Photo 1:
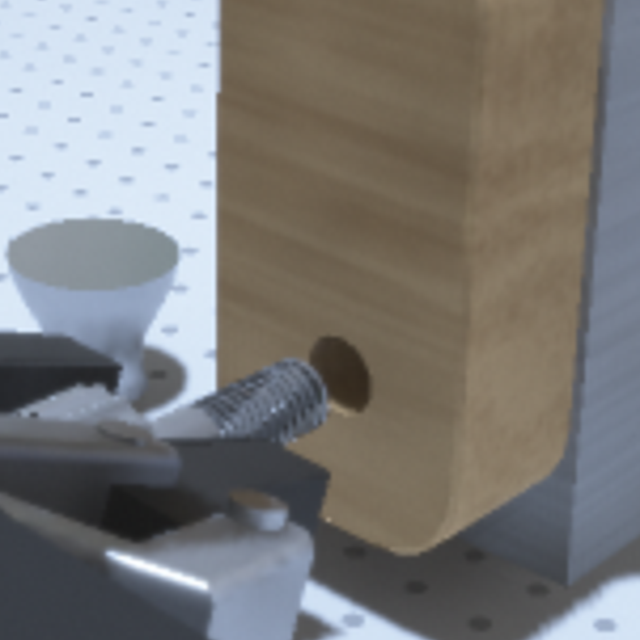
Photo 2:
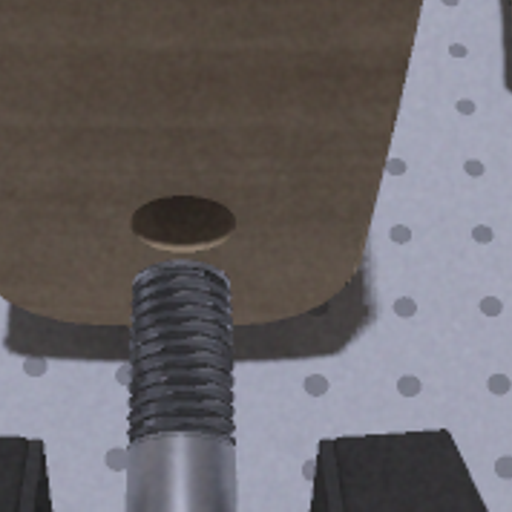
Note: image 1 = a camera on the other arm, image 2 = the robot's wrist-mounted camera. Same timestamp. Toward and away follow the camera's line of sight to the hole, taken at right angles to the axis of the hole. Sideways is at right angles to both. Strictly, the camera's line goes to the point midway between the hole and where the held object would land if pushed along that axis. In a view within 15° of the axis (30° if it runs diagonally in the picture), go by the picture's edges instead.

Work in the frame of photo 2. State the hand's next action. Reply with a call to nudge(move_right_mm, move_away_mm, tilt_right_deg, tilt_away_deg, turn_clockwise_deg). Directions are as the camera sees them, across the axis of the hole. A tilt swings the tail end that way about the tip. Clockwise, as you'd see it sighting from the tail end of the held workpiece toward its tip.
nudge(0.1, -0.1, 0, 0, 0)
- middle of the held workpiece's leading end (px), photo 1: (302,393)
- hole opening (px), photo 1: (340,375)
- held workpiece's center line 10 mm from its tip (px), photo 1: (232,426)
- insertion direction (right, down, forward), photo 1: [0.57, -0.16, 0.80]
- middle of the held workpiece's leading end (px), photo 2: (181,282)
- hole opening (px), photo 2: (183,224)
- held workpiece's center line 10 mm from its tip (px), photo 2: (181,394)
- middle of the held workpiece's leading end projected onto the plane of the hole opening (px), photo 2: (181,225)
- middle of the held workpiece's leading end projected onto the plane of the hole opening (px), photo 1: (339,375)

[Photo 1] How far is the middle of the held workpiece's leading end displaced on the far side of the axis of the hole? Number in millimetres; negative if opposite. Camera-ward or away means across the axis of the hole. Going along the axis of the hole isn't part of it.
0.1
